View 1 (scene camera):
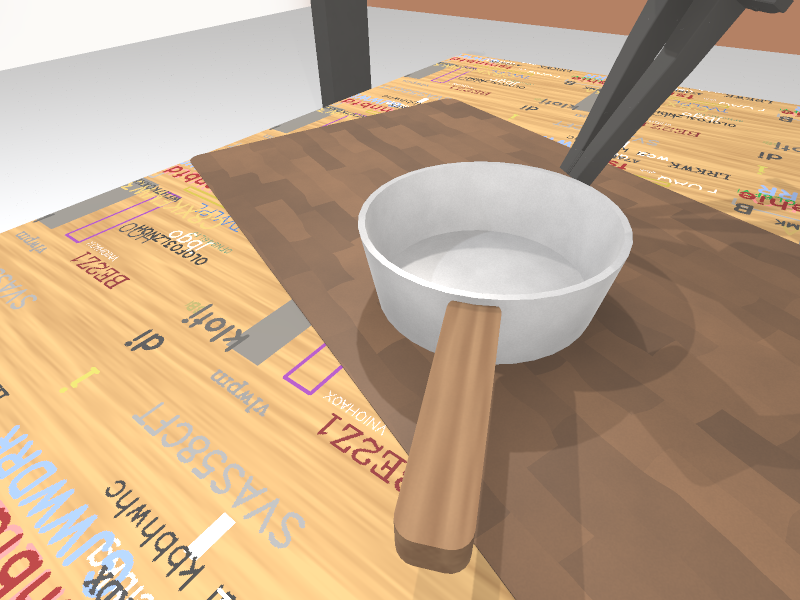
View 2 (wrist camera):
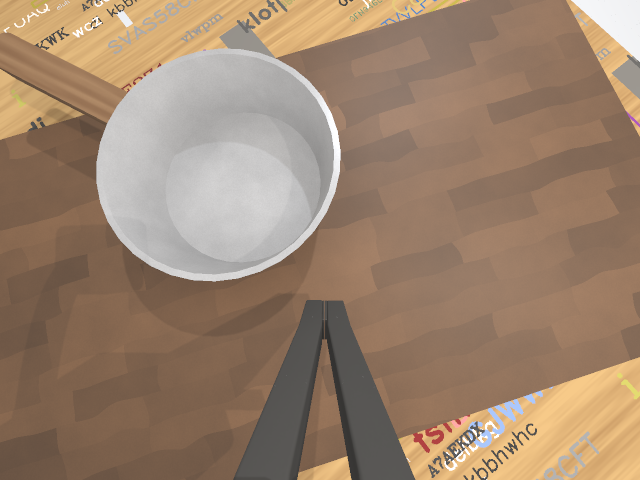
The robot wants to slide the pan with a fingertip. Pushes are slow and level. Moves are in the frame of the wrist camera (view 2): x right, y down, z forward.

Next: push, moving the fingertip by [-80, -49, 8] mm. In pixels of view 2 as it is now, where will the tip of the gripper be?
[188, 223]

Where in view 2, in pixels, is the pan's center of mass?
[227, 172]

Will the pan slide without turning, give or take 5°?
No
